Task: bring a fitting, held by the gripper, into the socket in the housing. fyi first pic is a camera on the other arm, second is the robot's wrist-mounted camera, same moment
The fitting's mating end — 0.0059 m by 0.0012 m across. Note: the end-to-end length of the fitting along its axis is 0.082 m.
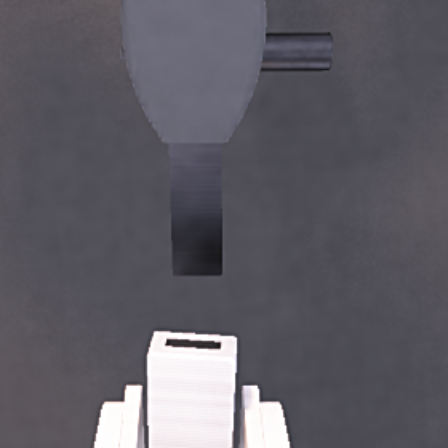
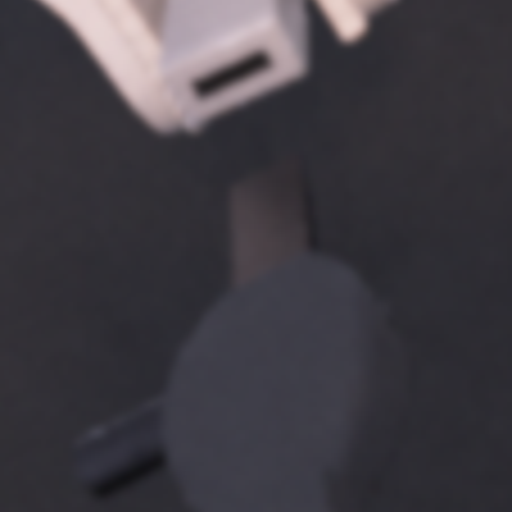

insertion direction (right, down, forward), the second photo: [-0.02, -0.48, 0.88]
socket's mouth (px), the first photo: (193, 343)
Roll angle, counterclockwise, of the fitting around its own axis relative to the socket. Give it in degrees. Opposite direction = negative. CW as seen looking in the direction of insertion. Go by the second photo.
+4
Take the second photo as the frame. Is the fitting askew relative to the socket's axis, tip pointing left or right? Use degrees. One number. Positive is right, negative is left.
-2
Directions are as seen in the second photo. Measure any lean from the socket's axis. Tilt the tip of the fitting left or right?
Right
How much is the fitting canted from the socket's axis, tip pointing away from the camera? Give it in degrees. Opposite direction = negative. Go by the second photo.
-1
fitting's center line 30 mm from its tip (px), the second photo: (285, 406)
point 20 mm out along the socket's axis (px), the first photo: (195, 180)
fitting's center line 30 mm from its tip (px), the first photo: (193, 14)
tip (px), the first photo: (197, 274)
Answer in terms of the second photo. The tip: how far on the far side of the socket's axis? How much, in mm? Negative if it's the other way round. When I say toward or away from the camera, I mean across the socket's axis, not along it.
+5.1
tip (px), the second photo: (269, 173)
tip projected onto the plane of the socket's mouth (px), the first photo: (196, 318)
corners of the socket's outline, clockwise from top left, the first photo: (166, 338), (221, 341), (220, 350), (164, 346)
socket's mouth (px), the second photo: (231, 74)
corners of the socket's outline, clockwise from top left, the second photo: (188, 82), (264, 46), (275, 66), (199, 101)
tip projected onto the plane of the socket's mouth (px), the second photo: (269, 137)
